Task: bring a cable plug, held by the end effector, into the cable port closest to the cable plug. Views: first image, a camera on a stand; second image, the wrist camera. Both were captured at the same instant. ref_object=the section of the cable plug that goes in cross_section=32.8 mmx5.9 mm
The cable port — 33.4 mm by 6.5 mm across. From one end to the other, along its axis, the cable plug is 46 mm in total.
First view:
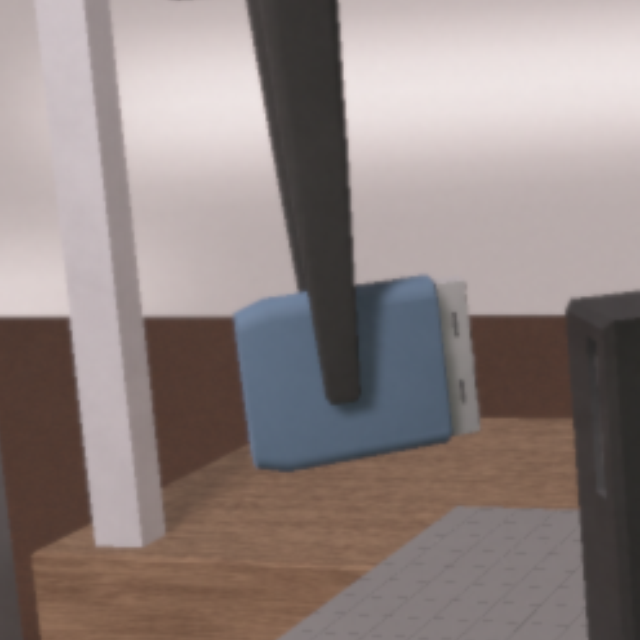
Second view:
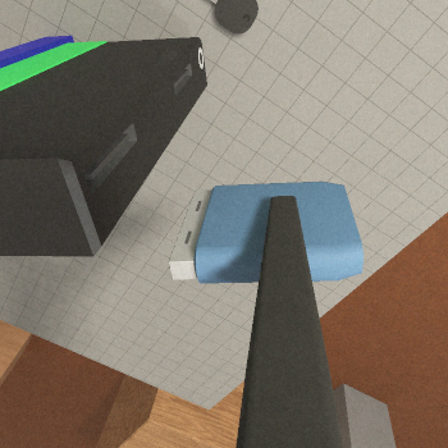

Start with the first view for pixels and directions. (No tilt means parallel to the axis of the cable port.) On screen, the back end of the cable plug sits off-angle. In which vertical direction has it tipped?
Down

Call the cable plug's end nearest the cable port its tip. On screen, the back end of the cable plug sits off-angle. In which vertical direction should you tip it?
Up

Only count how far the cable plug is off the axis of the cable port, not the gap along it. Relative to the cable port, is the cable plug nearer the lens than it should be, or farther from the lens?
Farther

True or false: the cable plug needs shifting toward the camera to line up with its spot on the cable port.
True

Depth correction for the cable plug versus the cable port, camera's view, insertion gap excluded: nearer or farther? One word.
nearer

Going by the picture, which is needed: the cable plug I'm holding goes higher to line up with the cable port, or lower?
lower

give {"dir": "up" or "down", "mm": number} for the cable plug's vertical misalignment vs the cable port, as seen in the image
{"dir": "up", "mm": 17}
